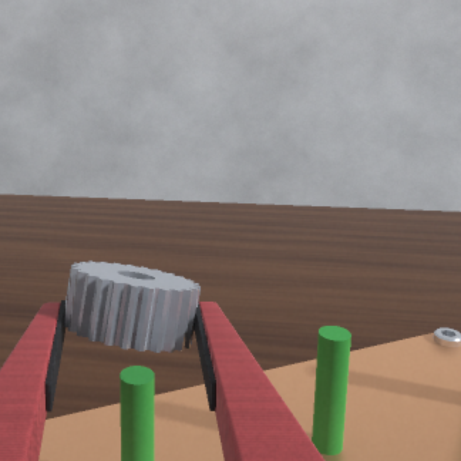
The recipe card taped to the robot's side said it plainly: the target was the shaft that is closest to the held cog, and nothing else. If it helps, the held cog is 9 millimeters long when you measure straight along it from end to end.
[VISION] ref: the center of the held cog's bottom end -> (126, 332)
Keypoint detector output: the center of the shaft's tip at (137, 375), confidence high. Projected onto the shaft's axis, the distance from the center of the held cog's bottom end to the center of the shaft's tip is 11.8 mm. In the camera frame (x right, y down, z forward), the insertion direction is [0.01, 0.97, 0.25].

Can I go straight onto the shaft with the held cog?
No. Tilt the held cog's rear end 10 degrees left and 15 degrees towards the camera, pivoting on its leading end. Move the held cog 2 mm right and 7 mm away from the camera. Then slide it straight on.
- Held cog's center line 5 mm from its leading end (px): (131, 301)
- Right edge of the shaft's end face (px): (154, 374)
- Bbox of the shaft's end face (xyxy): [119, 365, 154, 384]
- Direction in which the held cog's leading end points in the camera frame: [-0.16, 0.99, 0.00]
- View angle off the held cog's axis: 77 degrees
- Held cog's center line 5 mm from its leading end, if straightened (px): (126, 303)
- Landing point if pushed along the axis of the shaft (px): (127, 397)
